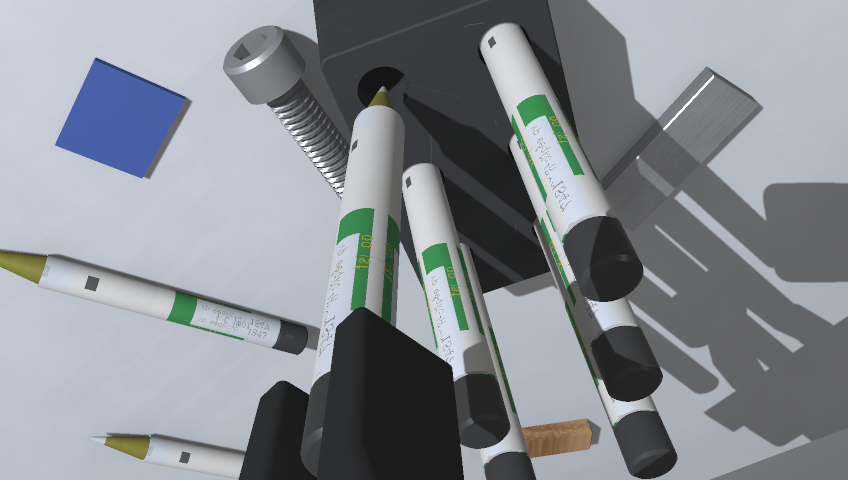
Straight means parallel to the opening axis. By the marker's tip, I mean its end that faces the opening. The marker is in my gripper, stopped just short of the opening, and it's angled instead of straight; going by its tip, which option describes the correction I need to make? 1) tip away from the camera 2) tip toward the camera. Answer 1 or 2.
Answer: 2

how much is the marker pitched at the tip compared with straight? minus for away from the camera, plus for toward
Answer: -9.4°

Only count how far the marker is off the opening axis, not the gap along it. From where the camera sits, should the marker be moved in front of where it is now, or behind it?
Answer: behind

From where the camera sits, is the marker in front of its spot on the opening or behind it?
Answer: in front

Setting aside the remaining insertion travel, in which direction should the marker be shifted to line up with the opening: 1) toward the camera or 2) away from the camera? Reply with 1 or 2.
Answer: 2

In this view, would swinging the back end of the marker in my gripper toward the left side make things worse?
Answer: Yes

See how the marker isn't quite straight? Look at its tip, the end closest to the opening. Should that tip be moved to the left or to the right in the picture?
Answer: Left
